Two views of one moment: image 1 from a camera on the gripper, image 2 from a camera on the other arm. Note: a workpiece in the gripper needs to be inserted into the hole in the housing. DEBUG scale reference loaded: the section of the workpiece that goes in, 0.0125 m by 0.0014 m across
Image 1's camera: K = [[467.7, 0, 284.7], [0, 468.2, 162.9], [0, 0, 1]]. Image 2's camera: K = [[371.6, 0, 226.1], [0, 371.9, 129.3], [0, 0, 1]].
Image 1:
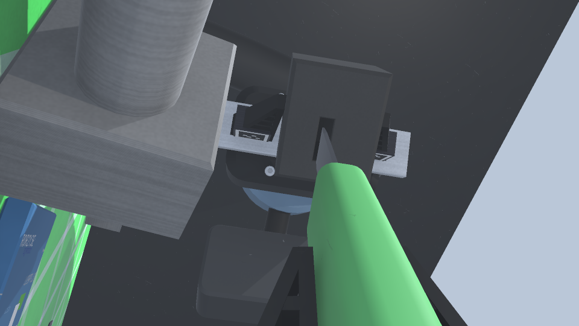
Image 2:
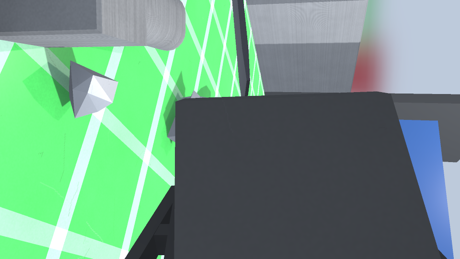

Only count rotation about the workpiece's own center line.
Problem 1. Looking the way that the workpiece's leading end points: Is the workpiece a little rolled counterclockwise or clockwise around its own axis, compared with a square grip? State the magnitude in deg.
9° clockwise

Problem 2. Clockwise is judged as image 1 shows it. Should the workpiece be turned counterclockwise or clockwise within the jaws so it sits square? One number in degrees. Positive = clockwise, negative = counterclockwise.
-9
